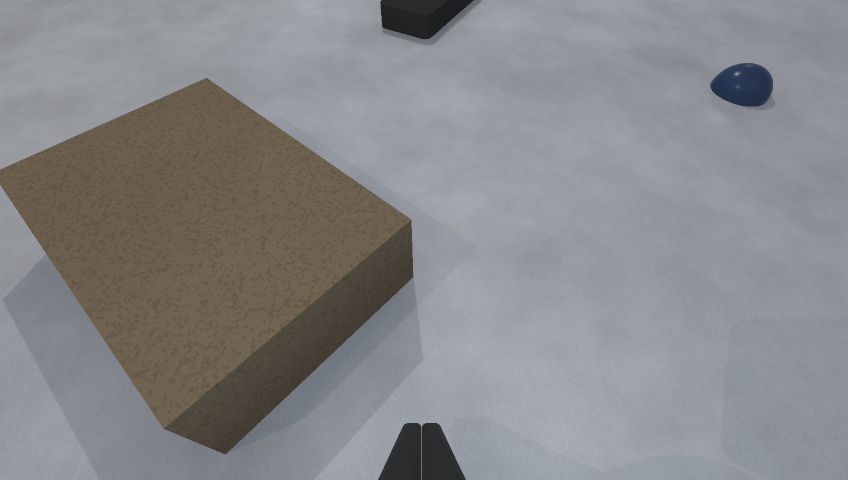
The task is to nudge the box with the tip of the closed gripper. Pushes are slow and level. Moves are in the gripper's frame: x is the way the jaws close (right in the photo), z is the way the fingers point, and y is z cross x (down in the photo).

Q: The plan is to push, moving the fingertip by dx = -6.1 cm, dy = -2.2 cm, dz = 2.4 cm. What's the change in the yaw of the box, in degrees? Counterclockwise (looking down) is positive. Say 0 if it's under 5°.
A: -8
